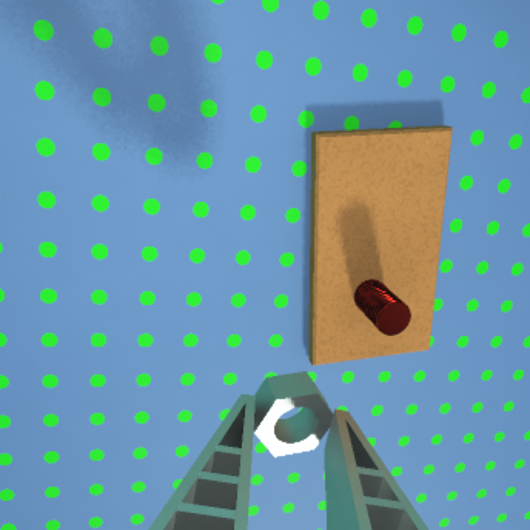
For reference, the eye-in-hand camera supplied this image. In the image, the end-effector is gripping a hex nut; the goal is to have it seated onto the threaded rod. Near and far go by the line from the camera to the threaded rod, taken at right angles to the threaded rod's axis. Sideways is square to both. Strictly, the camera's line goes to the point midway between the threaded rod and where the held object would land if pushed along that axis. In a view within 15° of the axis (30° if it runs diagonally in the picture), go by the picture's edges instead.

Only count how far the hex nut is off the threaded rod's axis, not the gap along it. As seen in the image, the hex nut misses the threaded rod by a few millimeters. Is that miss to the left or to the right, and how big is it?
To the left, 33.3 mm
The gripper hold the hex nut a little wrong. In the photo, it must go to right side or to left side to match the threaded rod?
Right side
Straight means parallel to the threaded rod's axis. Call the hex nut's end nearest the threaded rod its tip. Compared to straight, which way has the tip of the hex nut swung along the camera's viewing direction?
Toward the camera
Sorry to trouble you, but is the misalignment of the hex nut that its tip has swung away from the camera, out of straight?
No
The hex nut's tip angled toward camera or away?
toward
